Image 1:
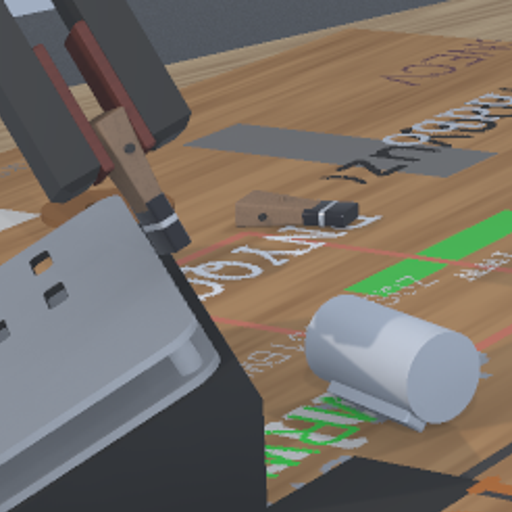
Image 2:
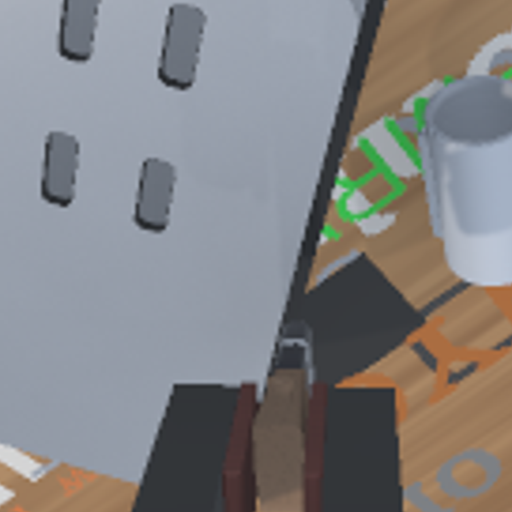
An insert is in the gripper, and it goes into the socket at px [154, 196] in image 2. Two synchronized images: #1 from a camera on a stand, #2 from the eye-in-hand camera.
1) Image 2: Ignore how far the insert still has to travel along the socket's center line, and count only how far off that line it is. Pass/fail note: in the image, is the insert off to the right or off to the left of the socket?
Off to the right

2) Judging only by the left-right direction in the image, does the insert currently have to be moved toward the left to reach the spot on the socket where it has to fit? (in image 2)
Yes

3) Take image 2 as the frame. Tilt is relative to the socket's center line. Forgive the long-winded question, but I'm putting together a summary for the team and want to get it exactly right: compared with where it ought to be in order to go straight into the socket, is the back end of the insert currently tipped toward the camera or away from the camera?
Toward

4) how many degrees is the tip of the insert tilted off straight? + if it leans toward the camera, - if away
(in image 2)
-11°

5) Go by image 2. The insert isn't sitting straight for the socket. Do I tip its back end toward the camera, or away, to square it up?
Away

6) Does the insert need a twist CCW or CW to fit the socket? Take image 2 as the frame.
It needs an 18° twist CW.

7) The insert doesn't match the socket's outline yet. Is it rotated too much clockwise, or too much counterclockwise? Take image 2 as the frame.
It's rotated too much counterclockwise.

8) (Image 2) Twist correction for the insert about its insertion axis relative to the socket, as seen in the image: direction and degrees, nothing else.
clockwise 18°

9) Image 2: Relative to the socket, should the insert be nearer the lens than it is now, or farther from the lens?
Nearer
